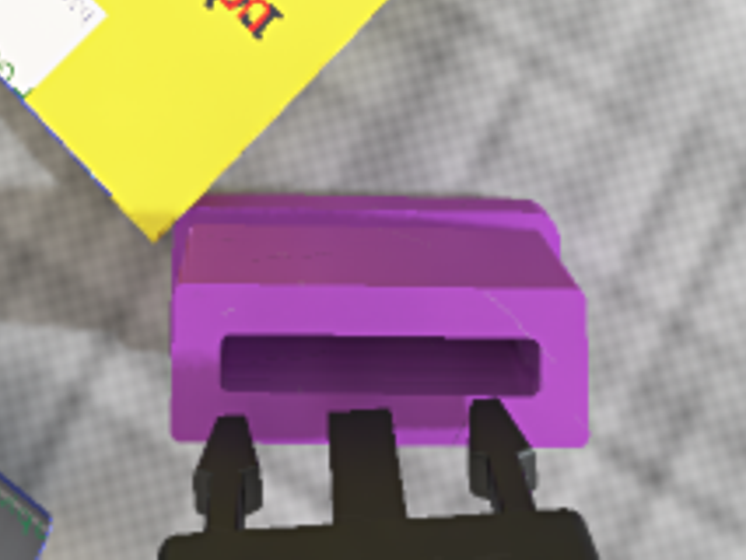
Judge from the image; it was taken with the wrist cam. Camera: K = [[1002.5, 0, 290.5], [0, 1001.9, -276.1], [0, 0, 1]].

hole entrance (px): (380, 365)
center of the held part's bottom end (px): (359, 428)
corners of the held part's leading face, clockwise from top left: (214, 416), (501, 397), (504, 441), (217, 460)
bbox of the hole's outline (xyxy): [217, 333, 541, 397]
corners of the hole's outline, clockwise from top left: (219, 333), (541, 338), (541, 397), (217, 392)
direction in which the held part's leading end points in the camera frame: [0.00, 0.03, 1.00]
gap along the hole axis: 2.1 mm
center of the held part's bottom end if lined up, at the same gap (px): (382, 375)
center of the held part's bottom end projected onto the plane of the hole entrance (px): (358, 417)

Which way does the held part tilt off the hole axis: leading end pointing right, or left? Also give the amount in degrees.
right, 1°

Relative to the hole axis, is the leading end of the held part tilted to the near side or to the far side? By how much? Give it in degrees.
near side, 6°

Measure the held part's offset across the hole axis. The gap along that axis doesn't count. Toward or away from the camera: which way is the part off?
Away from the camera

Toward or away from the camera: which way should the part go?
Toward the camera

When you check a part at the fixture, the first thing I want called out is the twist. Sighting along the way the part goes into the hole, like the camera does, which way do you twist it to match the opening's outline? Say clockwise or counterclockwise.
clockwise
